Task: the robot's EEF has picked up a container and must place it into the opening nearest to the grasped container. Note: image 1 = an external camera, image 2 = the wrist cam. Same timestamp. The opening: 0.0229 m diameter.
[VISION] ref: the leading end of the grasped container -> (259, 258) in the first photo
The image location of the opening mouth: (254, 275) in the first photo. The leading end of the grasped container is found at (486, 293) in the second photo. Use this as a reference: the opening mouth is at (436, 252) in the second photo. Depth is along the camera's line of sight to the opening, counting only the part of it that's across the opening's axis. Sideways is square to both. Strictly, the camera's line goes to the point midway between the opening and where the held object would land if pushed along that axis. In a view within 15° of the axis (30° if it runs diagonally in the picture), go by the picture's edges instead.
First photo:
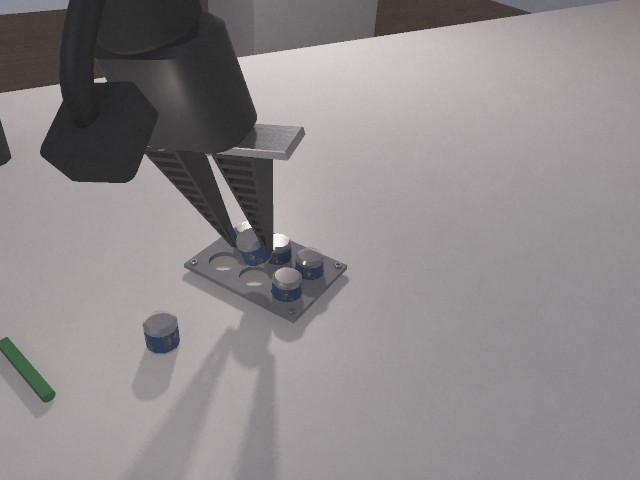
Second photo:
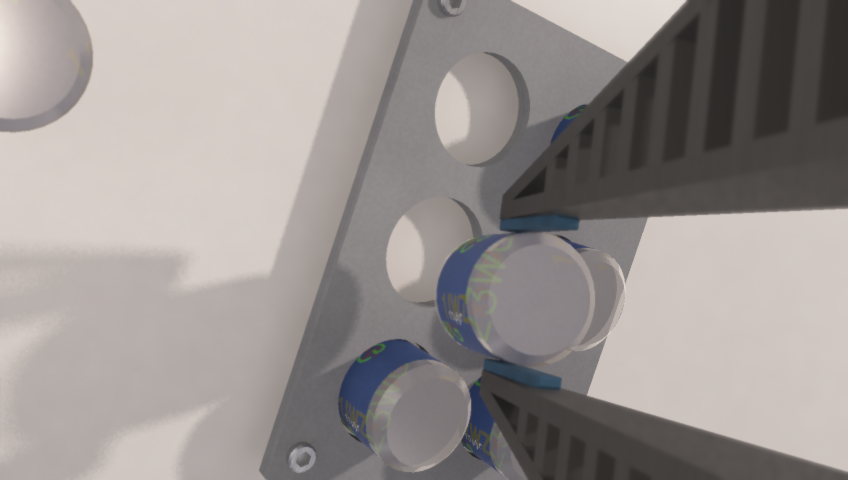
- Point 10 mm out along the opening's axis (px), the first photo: (254, 265)
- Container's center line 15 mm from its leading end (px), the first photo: (252, 244)
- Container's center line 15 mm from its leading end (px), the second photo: (519, 297)
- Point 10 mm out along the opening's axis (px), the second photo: (463, 264)
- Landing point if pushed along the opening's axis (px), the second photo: (436, 270)
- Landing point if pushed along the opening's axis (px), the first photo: (259, 276)
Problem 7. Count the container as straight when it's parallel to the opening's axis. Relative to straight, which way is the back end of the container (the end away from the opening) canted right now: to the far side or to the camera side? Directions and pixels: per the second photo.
Camera side
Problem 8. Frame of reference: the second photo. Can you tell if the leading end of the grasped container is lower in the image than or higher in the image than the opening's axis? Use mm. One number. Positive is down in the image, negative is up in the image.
3
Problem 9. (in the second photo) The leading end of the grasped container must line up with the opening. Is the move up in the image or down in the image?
Up
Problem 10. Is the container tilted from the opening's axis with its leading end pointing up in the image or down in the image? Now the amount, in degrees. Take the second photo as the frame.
7 degrees down
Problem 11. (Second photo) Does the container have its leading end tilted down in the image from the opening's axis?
Yes
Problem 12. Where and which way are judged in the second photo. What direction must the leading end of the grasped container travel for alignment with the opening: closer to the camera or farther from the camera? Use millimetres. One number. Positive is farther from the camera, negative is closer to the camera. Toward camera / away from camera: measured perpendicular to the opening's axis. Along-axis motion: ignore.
-2
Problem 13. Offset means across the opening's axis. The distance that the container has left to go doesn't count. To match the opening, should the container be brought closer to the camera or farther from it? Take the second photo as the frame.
Closer
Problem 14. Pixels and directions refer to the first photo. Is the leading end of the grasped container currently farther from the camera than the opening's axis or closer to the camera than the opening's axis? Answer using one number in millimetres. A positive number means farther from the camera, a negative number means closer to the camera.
-1
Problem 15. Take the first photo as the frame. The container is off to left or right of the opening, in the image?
Right
